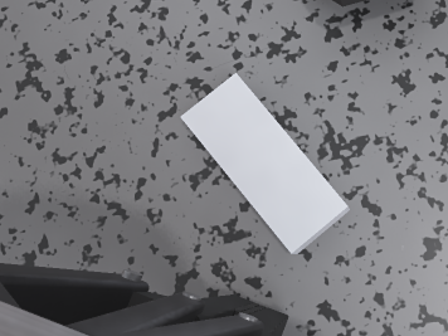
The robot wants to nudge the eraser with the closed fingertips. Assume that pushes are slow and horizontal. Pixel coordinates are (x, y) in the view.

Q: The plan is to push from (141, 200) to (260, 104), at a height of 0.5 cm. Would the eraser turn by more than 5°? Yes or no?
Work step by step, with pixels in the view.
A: In the view, it goes mostly right.
The center of mass is at (266, 164).
The push's line passes above the center of mass.
Pushing right, above the center of mass, turns it clockwise.
Answer: Yes
